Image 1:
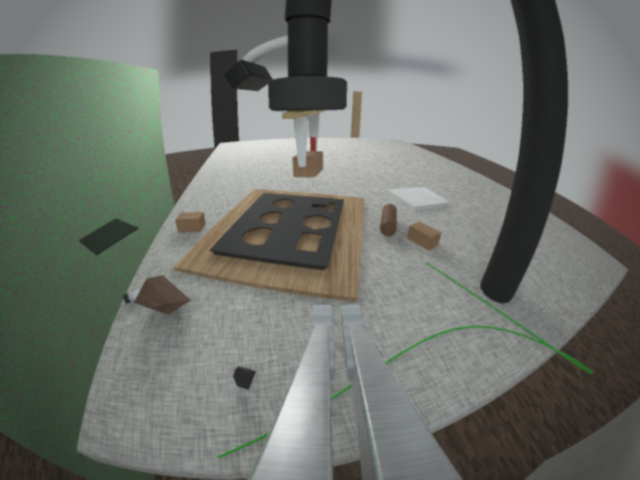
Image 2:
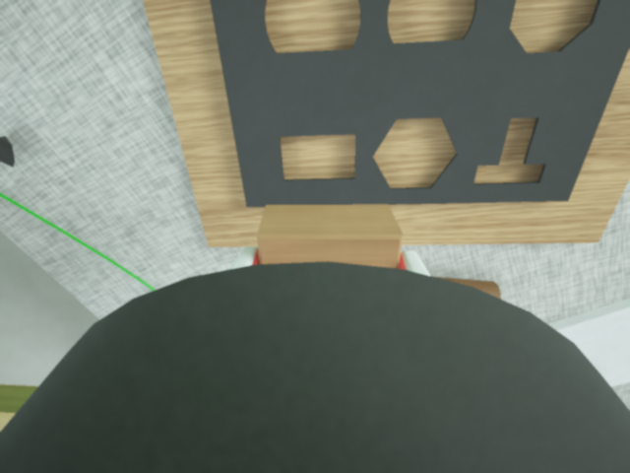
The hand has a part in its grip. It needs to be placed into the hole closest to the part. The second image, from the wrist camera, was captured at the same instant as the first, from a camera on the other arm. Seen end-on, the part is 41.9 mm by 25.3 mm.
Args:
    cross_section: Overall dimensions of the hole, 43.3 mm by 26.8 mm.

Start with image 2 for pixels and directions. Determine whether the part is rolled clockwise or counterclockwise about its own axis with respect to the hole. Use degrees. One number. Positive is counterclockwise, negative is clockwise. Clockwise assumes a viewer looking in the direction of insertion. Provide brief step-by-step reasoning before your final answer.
Across its leading end, its midline runs from (271, 236) to (381, 235)
Matched to the hole, that would run from (271, 238) to (381, 233)
So it's rolled about 3° clockwise
Answer: -3
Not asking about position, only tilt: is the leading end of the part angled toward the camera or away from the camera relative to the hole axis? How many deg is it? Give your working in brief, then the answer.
If it were straight, the part would be seen about 32° from end-on
It's seen about 29° from end-on
Its back end leans 32 - 29 = 3° toward the camera, so its leading end points away from the camera
Answer: 3 degrees away
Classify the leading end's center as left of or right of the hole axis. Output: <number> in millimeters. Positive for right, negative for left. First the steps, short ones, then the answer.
Leading end at (326, 235), hole at (318, 158)
Gap along the axis ≈ 87.4 mm
Pushed straight in, it lands at (329, 155)
Its miss has a component of 10.9 px right
Scale that way ≈ 1.71 px/mm
Offset = 10.9 / 1.71 = 6.4 mm
Answer: +6.4
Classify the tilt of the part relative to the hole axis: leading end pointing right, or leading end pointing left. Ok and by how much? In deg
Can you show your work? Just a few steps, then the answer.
Leading end at (326, 235)
10 mm back along its center line: (327, 250)
If it were straight, that would be at (325, 251)
The difference has a component of 1.6 px right
At about 2.97 px/mm, that's 1.6 / 2.97 = 0.5 mm
Its back end leans asin(0.5 / 10) = 3° that way, so its leading end points left
Answer: 3 degrees left
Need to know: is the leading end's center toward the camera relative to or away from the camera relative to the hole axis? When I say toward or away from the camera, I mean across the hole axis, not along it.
toward
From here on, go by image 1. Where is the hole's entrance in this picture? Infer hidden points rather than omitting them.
(309, 241)
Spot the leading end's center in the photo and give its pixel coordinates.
(309, 173)
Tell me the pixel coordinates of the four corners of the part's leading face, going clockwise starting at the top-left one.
(294, 177), (304, 169), (322, 169), (315, 177)
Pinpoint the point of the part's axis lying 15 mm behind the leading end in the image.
(308, 160)
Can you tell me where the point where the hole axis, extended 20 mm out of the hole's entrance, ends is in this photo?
(309, 227)
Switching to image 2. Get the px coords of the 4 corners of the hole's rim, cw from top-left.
(279, 136), (355, 134), (354, 179), (284, 180)
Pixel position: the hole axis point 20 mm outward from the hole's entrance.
(316, 171)
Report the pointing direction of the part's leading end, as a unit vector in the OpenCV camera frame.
[-0.01, -0.49, 0.87]
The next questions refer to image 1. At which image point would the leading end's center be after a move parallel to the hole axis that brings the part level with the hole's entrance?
(308, 238)
